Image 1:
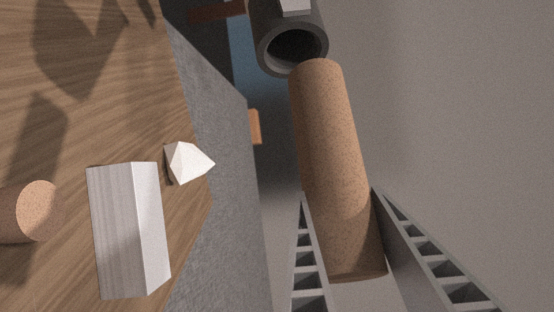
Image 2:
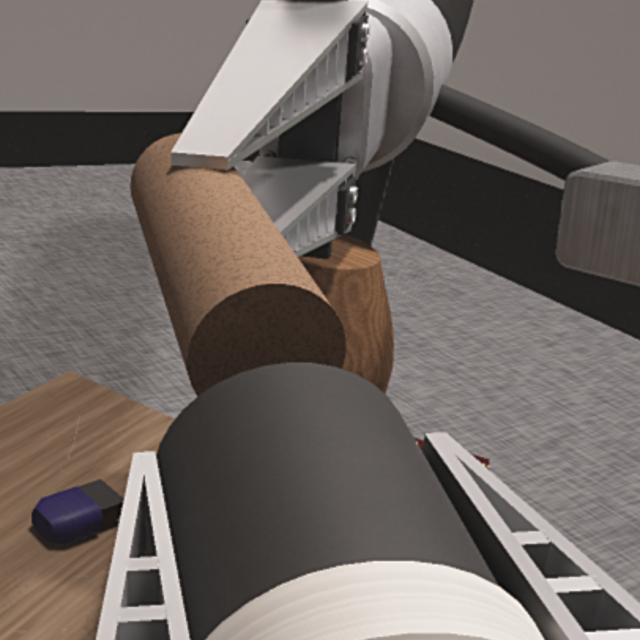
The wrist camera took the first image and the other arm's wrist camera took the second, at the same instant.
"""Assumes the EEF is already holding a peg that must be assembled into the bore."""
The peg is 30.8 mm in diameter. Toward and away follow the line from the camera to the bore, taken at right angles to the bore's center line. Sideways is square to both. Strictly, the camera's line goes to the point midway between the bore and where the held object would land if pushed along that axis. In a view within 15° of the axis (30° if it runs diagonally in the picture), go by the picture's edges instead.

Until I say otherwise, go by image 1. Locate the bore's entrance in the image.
(292,52)

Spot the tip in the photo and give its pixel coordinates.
(314,78)

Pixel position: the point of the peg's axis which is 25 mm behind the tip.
(321,114)

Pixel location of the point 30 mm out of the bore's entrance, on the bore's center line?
(302,90)

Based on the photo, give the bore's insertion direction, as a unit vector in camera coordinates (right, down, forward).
[-0.15, -0.86, 0.48]

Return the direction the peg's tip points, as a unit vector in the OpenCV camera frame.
[-0.08, -0.88, 0.47]

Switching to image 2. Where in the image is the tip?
(266,357)

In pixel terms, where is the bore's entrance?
(280,471)

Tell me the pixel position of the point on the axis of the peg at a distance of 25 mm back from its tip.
(239,302)

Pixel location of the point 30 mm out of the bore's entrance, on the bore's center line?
(247,376)

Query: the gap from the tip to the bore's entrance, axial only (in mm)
23.7

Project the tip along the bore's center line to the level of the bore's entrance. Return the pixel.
(295,431)

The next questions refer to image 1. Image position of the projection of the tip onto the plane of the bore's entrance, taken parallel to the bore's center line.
(306,48)

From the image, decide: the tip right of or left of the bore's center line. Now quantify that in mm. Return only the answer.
8.6 mm right

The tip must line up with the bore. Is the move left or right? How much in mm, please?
8.6 mm left

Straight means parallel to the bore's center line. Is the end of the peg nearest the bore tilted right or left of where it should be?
right

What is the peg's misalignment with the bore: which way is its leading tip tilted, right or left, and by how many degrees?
Right, 4 degrees

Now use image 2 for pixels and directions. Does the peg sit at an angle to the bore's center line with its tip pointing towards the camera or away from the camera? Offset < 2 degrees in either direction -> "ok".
towards

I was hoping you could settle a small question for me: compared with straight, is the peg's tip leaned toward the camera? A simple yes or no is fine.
Yes
